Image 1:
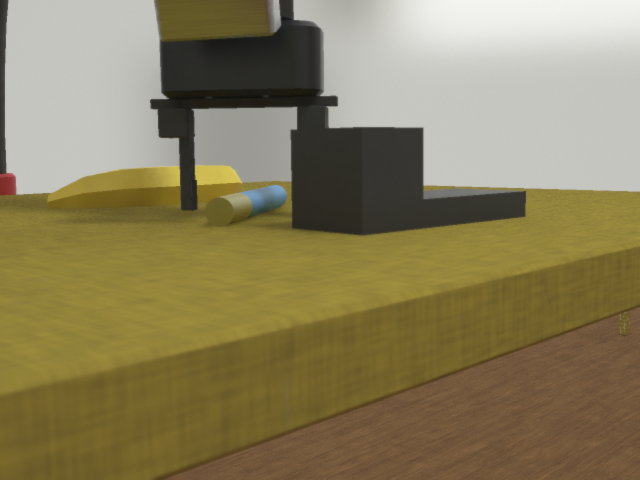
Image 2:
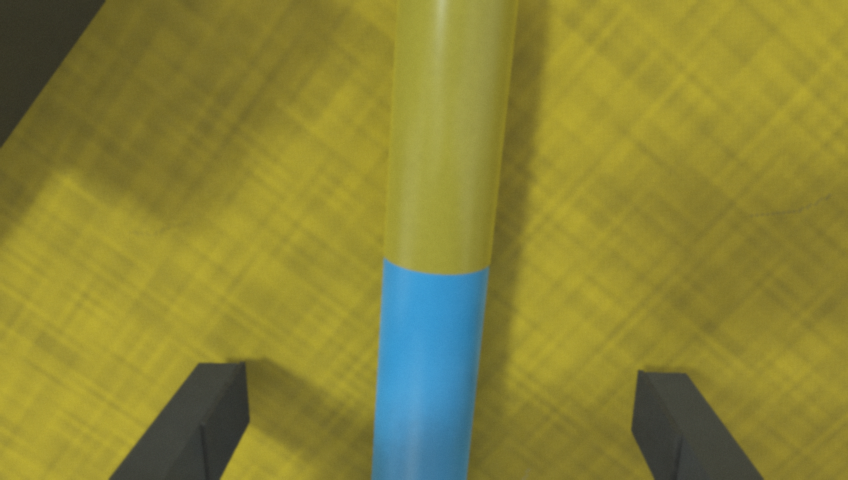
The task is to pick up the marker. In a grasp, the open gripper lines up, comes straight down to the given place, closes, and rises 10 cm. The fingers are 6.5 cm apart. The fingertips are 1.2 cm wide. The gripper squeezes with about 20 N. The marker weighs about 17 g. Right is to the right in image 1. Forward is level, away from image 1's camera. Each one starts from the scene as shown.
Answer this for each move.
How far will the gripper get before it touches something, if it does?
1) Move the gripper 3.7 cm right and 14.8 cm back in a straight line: About 3.9 cm
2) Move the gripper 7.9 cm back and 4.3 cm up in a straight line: About 7.2 cm
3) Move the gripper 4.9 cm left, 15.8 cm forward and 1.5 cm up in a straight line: About 4.9 cm
